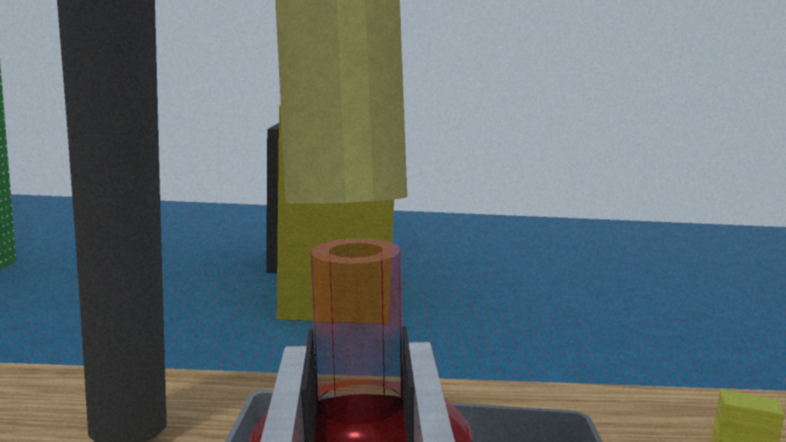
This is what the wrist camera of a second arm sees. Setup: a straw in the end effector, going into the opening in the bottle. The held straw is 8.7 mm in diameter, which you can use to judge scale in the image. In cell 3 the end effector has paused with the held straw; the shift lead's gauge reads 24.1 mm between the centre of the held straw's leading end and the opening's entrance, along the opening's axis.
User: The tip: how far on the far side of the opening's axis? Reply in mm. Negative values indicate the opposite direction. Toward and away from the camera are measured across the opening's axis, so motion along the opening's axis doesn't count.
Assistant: -71.7
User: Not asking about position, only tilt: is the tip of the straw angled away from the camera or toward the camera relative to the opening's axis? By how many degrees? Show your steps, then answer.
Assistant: If it were straight, the straw would be seen about 79° from end-on
It's seen about 87° from end-on
Its tail end leans 87 - 79 = 8° away from the camera, so its tip points toward the camera
Answer: toward, 8 deg
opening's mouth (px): [355, 250]
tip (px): [346, 199]
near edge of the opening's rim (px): [356, 257]
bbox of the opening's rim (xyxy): [329, 243, 382, 257]
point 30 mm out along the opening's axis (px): [351, 85]
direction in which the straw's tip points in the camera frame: [0.04, 1.00, 0.07]
